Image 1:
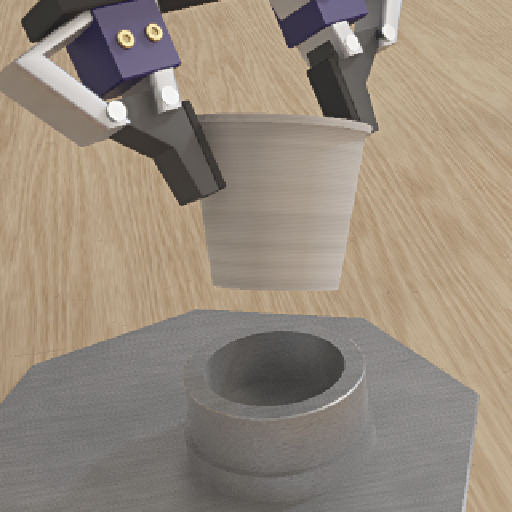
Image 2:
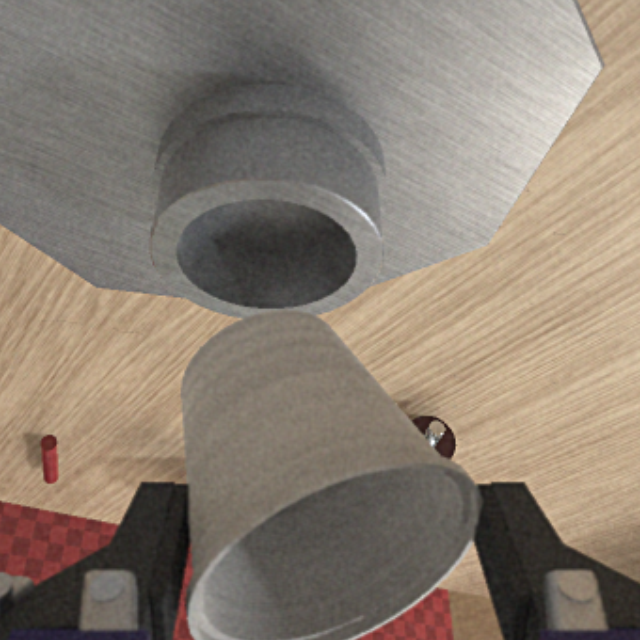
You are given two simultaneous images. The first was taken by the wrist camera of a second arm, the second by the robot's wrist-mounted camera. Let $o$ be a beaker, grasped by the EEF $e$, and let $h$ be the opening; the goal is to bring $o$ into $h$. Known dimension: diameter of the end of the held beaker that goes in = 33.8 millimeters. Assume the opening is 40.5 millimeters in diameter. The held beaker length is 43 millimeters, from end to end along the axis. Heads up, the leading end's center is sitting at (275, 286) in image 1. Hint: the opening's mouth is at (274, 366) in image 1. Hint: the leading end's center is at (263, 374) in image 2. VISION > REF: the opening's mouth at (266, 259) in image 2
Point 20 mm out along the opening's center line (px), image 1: (268, 305)
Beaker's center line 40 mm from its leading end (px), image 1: (278, 134)
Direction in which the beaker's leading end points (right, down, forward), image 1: [-0.03, 0.99, 0.16]
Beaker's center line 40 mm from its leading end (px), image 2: (336, 553)
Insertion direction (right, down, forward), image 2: [0.01, -0.76, 0.65]
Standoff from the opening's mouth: 26.7 mm
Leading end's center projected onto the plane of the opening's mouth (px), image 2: (268, 268)
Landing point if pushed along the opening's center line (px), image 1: (283, 370)

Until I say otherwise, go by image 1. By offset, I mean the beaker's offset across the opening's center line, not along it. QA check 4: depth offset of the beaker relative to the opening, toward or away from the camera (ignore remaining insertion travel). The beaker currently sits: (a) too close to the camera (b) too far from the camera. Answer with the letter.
a

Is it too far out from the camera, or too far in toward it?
Too far in toward the camera, 2.4 mm.

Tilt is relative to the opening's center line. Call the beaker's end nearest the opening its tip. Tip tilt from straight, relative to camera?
24° toward the camera.

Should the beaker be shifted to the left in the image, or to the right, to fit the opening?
It should be shifted to the left.

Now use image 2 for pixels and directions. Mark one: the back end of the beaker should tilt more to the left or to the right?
left

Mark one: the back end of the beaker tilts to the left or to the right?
right

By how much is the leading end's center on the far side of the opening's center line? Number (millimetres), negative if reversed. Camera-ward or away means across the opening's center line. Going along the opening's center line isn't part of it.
3.3
